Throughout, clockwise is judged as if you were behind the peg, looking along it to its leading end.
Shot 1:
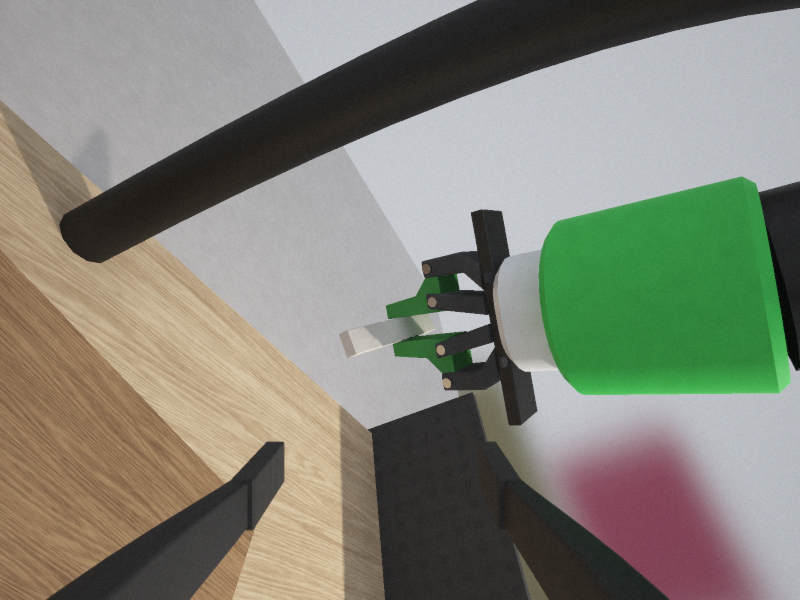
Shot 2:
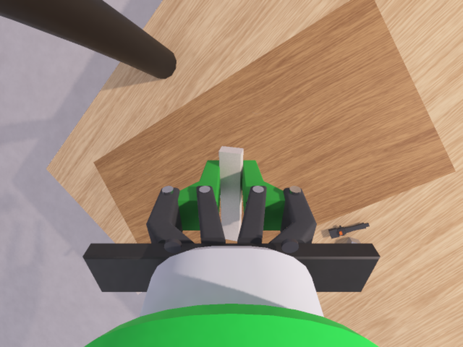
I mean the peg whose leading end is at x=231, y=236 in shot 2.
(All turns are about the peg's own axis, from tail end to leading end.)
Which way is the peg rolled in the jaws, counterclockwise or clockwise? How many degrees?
14° clockwise
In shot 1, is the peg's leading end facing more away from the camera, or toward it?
toward
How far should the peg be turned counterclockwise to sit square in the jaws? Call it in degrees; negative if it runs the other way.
14
